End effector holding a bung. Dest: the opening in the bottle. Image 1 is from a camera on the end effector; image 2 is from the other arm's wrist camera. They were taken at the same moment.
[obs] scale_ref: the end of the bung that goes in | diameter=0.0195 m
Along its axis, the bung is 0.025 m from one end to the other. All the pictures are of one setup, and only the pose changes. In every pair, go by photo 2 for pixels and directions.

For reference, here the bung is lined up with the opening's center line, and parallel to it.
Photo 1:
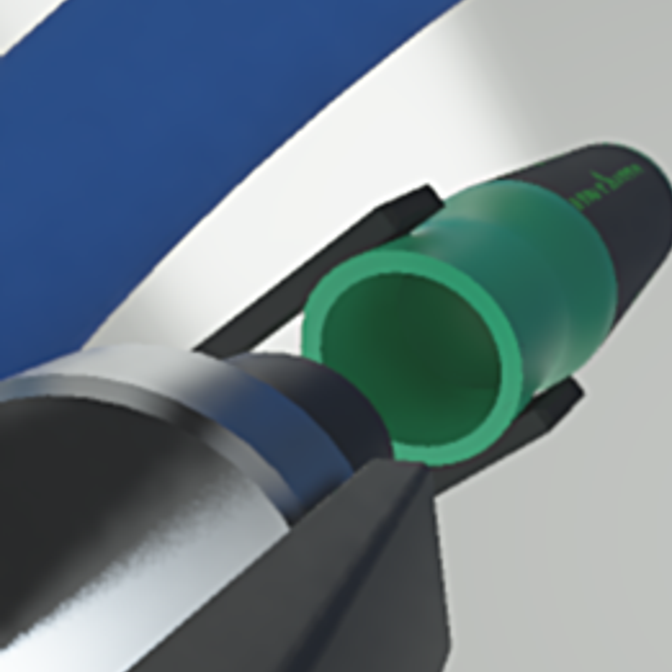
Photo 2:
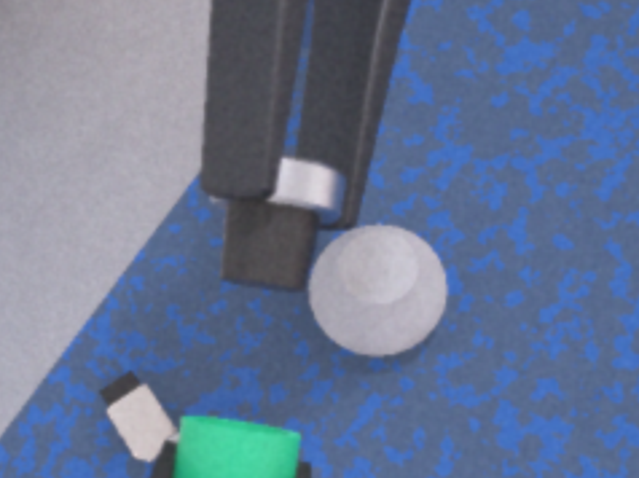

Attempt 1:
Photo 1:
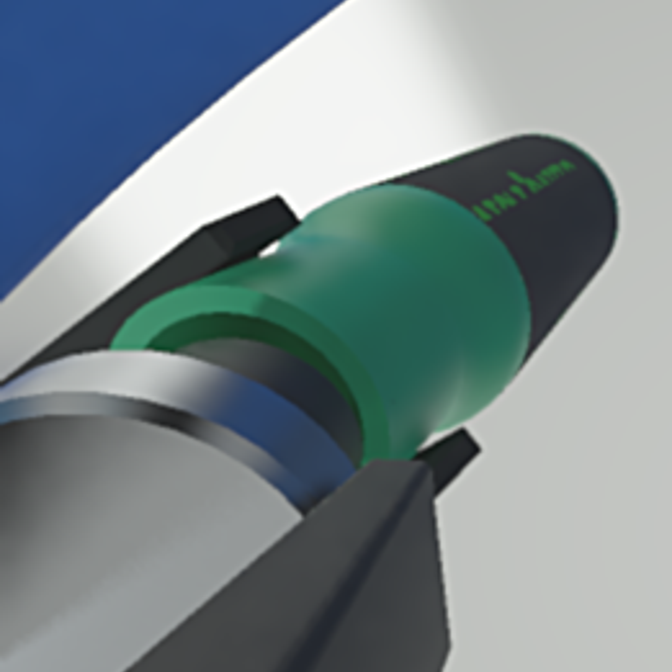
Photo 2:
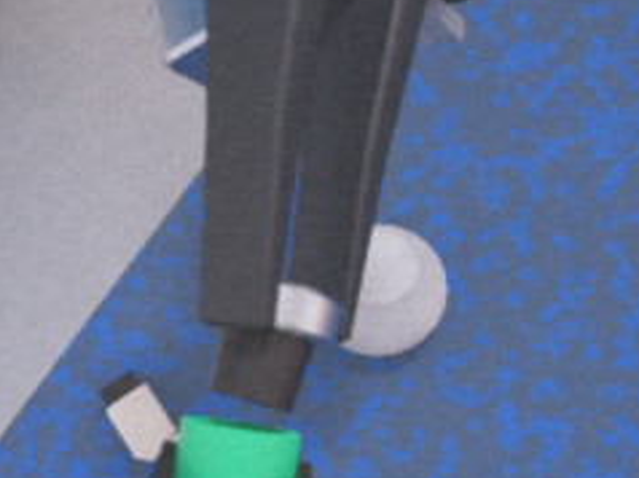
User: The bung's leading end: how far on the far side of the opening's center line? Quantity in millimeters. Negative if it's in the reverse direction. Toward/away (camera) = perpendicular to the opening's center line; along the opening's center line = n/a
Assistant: 2.4
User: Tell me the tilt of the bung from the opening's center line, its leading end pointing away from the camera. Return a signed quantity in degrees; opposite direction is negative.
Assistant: -4
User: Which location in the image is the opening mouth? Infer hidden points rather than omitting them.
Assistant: [241, 425]
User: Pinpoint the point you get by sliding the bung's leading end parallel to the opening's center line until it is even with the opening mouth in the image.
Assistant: [246, 425]

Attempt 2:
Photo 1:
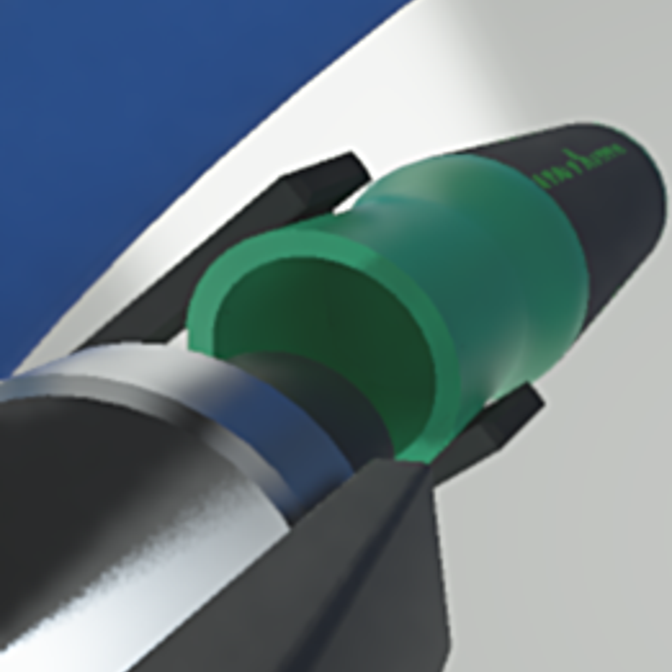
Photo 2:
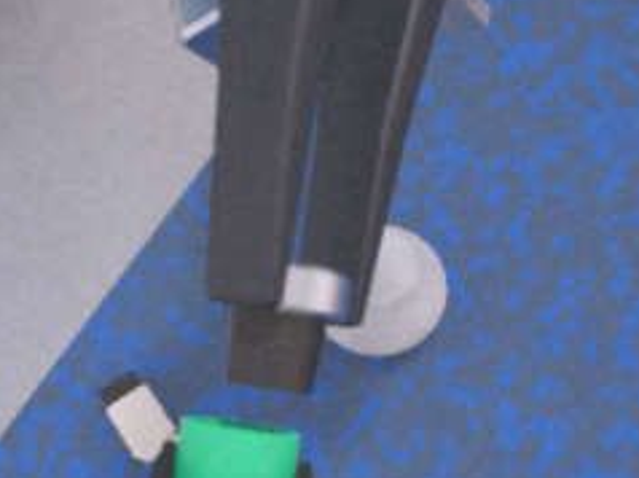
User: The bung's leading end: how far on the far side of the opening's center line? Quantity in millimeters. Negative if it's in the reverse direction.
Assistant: -2.8
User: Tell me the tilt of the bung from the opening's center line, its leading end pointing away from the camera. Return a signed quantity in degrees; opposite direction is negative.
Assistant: 0
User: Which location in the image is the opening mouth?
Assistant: [241, 425]
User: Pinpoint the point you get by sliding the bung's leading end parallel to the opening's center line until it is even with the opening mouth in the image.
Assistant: [261, 430]

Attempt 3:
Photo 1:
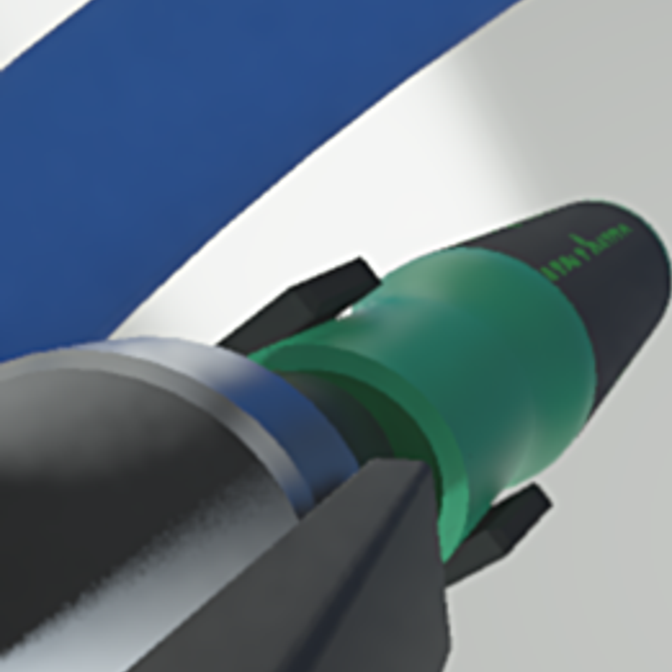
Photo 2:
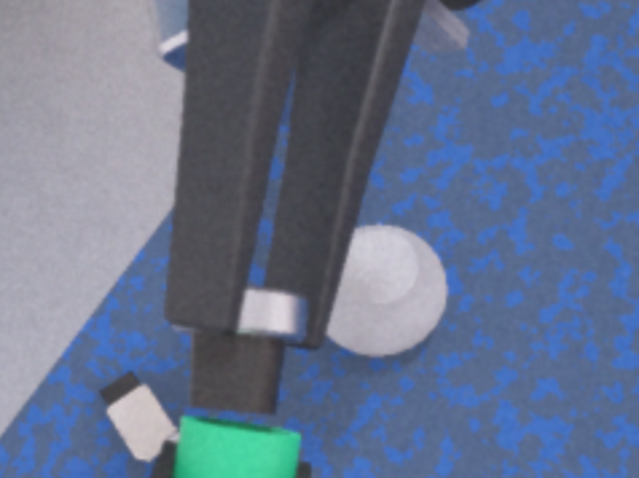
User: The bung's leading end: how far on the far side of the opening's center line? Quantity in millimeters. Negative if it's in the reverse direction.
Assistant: -0.4
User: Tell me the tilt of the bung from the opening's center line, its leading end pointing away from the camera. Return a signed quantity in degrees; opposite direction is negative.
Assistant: -3
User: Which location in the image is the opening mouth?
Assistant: [241, 425]
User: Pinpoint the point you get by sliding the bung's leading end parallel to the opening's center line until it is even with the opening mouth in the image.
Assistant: [230, 424]

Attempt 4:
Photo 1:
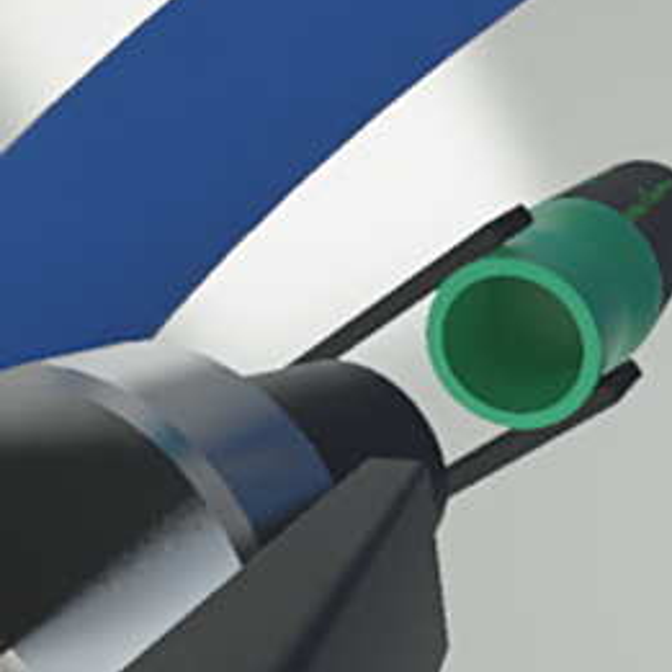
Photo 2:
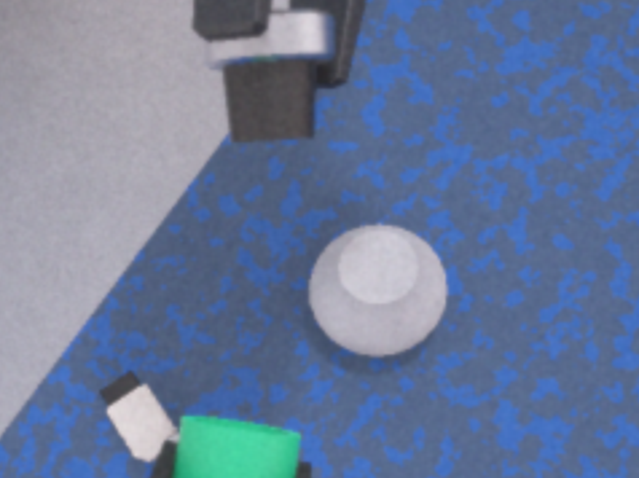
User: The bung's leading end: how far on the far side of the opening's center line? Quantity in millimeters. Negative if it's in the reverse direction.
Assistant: 5.7
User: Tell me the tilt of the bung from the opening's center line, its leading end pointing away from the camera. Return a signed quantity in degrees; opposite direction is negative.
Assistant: 14
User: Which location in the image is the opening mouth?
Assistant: [241, 425]
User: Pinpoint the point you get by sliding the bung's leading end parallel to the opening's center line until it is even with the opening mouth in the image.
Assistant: [229, 421]
